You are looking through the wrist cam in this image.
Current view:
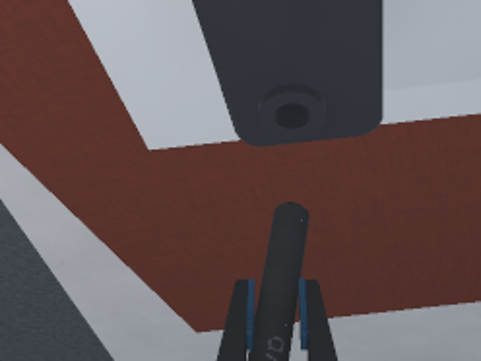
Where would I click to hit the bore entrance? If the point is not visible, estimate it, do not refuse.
(292, 116)
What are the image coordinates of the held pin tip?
(292, 209)
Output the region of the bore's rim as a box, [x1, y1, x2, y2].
[274, 103, 310, 128]
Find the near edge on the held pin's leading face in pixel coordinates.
(292, 202)
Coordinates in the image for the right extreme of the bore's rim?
(310, 115)
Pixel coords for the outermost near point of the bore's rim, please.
(292, 103)
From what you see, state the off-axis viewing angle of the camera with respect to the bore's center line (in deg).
47
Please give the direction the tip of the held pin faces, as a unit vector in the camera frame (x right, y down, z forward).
[0.14, -0.87, 0.48]
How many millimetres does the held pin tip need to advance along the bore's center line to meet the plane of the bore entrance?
27.0 mm
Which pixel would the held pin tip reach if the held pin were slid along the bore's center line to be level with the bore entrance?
(291, 131)
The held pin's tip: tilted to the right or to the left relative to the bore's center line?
Right
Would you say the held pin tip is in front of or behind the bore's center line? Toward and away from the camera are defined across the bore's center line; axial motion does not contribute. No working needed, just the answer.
Behind
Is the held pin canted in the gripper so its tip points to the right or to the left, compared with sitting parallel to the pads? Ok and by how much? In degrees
9 deg right
